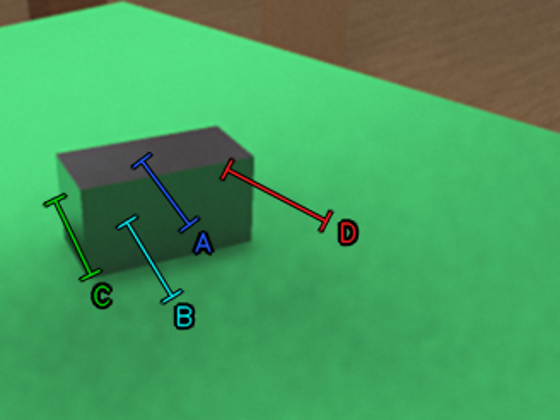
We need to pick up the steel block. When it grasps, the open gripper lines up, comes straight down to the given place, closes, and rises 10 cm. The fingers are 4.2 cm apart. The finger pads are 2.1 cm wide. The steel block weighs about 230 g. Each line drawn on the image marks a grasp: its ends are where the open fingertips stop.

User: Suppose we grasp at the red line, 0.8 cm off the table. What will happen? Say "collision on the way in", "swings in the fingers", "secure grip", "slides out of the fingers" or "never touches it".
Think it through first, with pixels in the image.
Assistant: Open fingertips: [227, 169] and [325, 221]
Way in: clear.
The fingers overlap it by 1.8 cm from their tips.
They meet a corner or a slope.
That's too steep for friction to hold.
Answer: slides out of the fingers
